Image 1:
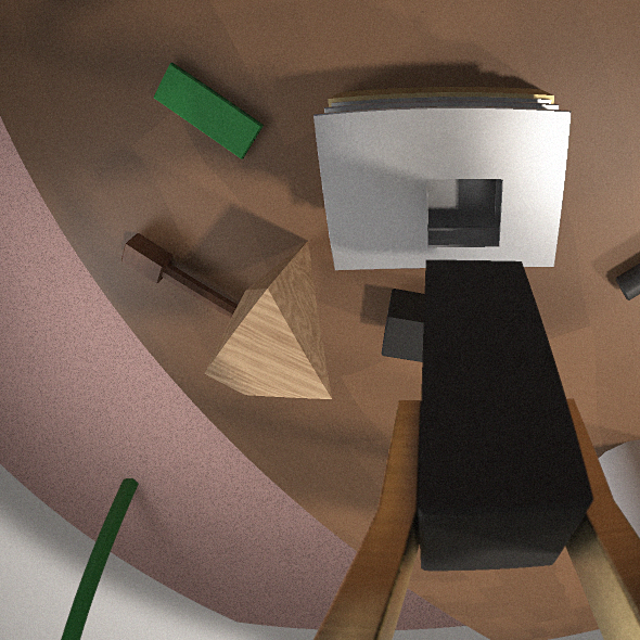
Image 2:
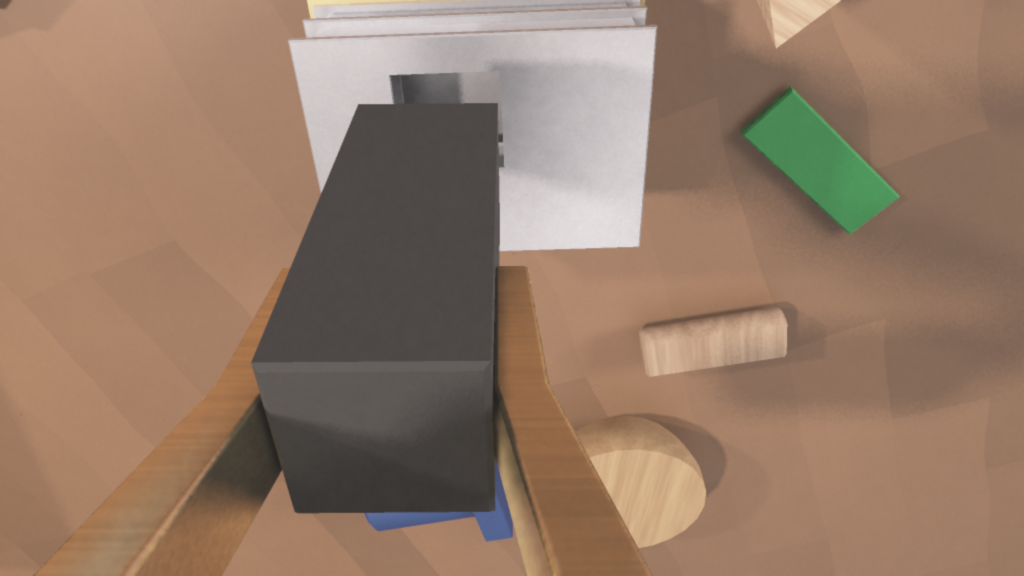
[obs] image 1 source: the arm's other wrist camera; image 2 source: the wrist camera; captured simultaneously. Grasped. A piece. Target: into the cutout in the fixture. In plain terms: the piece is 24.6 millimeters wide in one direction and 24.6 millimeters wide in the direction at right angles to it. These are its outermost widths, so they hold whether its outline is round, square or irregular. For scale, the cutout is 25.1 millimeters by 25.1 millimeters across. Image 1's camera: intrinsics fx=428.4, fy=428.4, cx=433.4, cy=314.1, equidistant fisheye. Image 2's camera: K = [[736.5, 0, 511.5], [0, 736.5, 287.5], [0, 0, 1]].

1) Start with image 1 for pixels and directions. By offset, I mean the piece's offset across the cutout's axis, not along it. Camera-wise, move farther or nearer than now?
Nearer

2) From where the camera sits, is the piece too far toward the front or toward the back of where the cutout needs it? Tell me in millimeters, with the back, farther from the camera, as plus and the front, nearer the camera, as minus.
+8.8 mm

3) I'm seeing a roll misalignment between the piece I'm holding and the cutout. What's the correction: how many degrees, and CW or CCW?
2° CCW

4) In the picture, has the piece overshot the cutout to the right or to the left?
It has overshot to the left.

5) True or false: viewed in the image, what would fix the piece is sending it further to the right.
True

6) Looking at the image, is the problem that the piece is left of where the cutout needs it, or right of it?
It's left of it.
